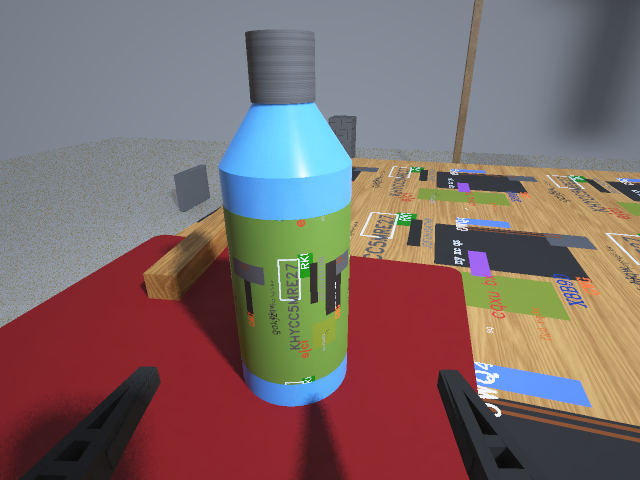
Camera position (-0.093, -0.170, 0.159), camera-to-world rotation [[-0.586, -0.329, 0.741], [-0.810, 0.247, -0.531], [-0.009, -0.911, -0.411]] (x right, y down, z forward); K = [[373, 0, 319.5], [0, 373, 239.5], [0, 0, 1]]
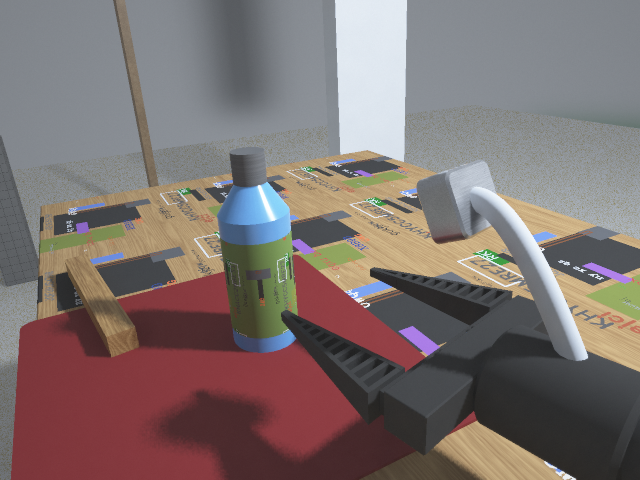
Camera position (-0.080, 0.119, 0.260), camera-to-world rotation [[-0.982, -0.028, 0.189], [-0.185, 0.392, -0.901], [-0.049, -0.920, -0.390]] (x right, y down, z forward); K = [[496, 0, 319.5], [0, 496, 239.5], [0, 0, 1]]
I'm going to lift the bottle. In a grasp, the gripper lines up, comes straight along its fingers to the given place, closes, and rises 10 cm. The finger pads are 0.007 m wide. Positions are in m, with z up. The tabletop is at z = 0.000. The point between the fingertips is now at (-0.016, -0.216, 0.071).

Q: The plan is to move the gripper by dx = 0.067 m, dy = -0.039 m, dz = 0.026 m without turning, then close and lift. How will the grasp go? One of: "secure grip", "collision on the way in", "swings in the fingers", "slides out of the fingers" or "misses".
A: secure grip

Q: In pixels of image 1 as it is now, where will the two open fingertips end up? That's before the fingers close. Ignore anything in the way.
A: (195, 213) and (380, 213)

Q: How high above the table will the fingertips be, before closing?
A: 0.098 m

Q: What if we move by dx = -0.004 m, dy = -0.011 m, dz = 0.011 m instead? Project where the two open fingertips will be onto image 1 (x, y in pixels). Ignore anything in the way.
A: (191, 338) and (475, 341)

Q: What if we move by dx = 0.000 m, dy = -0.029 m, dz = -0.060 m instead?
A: (255, 452) and (464, 455)

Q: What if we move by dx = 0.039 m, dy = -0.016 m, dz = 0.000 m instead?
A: (174, 301) and (385, 303)

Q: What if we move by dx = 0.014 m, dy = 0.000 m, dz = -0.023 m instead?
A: (160, 400) and (399, 403)

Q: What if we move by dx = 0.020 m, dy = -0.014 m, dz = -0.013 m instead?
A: (188, 354) and (414, 356)

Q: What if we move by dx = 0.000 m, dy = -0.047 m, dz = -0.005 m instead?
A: (287, 330) and (515, 332)

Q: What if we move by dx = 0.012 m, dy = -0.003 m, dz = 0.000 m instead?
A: (159, 349) and (415, 351)
